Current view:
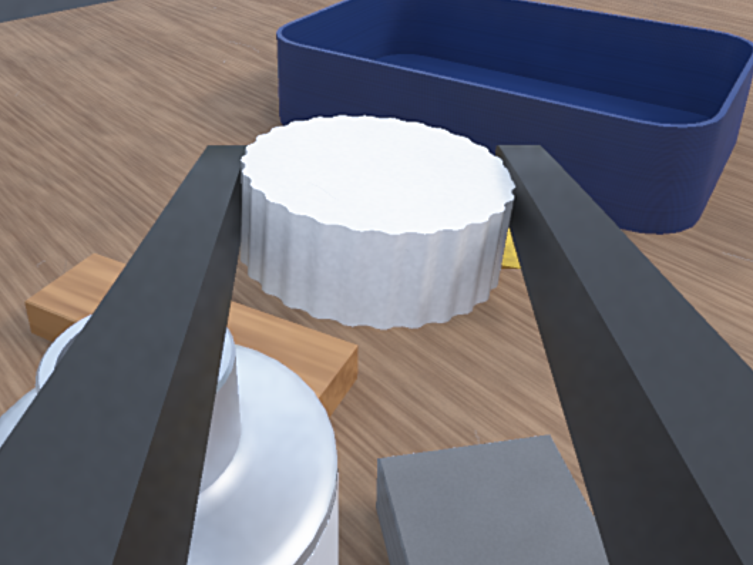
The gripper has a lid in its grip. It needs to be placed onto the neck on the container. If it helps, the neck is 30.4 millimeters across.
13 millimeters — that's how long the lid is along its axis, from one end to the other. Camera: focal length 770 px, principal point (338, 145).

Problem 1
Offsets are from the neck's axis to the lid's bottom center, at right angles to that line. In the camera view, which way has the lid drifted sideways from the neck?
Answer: To the right

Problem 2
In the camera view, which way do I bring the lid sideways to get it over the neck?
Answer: To the left

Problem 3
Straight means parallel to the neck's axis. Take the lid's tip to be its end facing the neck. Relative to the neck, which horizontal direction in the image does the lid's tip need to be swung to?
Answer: Right

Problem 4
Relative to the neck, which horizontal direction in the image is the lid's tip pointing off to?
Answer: Left

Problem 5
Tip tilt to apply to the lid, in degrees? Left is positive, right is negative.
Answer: -5°

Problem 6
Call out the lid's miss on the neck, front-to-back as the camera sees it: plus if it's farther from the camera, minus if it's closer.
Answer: -8.4 mm

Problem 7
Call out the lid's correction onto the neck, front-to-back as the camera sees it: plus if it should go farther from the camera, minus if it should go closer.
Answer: +8.4 mm

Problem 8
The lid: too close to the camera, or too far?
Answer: Too close

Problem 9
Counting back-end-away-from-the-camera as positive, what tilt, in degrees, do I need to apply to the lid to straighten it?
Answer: -2 degrees

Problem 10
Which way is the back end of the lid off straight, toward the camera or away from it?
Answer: Away from the camera, by 2°.
